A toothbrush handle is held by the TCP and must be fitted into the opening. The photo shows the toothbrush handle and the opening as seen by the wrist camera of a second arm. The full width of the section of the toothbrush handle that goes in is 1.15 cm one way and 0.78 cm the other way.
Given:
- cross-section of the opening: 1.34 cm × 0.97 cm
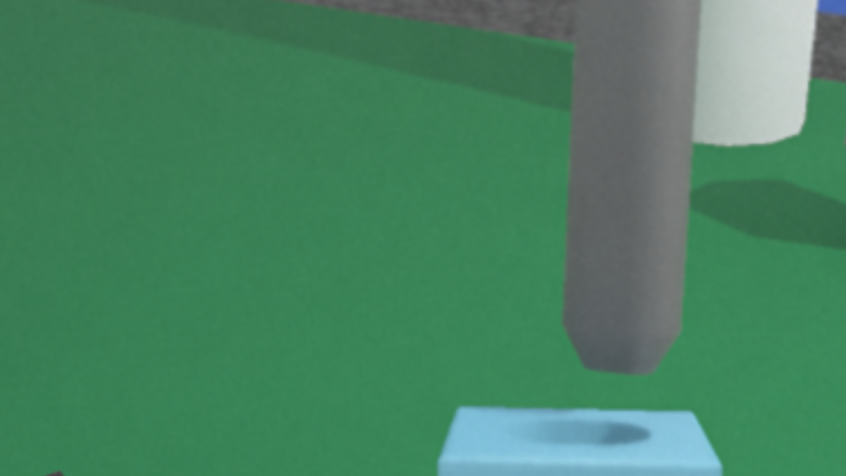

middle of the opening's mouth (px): (578, 431)
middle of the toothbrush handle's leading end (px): (618, 369)
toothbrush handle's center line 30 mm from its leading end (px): (636, 44)
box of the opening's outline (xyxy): [505, 419, 651, 445]
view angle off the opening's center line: 77°
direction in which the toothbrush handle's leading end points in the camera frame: [-0.05, 0.98, 0.19]
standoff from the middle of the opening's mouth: 5 mm
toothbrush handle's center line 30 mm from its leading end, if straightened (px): (630, 43)
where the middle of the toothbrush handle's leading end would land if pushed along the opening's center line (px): (616, 417)

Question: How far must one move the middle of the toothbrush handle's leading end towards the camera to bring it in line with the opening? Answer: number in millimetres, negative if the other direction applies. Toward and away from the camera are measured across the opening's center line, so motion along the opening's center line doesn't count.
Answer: 7

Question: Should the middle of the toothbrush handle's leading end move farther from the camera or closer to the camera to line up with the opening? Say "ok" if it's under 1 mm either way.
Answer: closer

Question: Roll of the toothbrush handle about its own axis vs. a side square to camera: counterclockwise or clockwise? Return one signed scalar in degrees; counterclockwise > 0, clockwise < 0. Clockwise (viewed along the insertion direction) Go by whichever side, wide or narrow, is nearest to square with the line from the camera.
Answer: -22

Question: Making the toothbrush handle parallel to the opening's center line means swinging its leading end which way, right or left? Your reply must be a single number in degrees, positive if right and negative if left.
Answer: 1

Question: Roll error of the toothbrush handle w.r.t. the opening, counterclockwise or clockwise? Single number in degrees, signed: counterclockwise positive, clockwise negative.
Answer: -25

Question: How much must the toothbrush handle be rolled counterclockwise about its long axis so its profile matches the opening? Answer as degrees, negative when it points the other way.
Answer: 25
